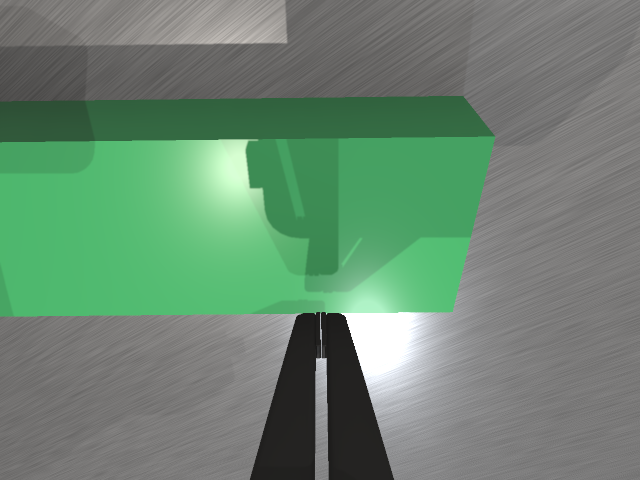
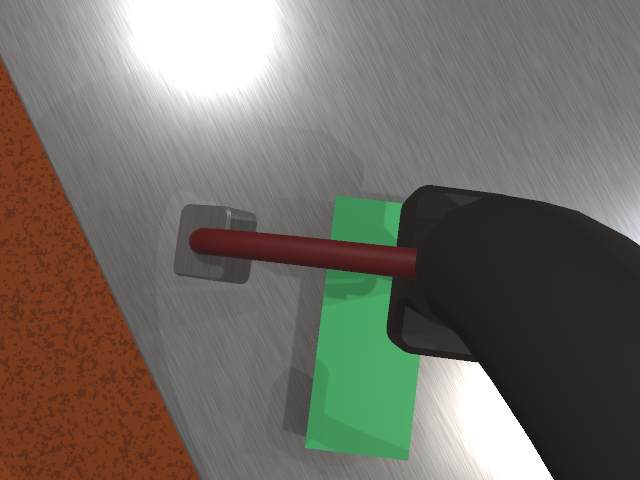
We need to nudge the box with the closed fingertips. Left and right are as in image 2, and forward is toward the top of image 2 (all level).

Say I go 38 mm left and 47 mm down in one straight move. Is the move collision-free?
No.
